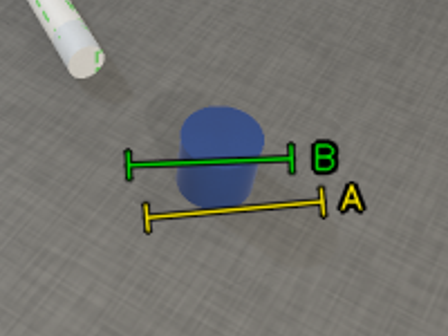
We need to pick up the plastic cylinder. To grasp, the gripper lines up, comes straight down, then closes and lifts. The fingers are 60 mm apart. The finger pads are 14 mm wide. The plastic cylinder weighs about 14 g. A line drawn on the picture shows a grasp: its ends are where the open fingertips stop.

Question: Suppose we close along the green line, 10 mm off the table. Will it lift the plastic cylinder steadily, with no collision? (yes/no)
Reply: yes
